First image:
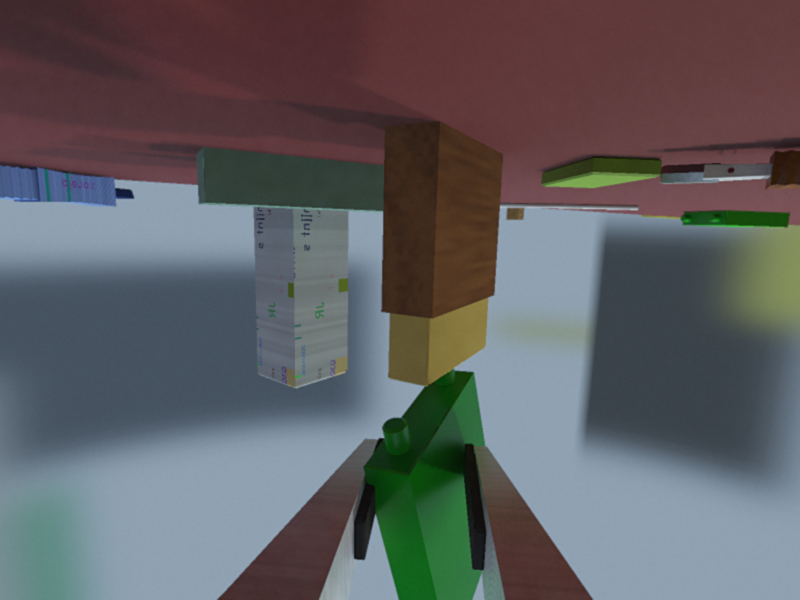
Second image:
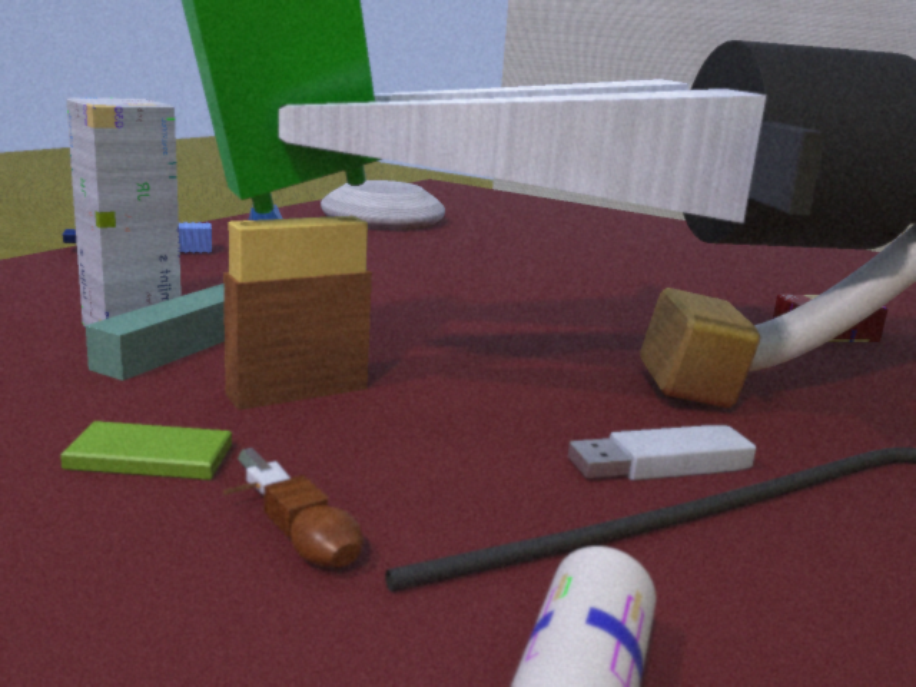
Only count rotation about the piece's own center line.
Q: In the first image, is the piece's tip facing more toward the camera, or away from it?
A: toward

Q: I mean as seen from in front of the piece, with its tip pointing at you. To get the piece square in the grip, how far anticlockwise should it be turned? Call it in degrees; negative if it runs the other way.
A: 21.7

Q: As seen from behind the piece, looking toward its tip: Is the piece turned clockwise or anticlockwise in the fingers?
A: anticlockwise

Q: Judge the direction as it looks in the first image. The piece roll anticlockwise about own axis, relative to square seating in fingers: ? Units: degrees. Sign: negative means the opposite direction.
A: -21.7

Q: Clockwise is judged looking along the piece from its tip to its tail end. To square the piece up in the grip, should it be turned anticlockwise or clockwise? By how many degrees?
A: 21.7° anticlockwise
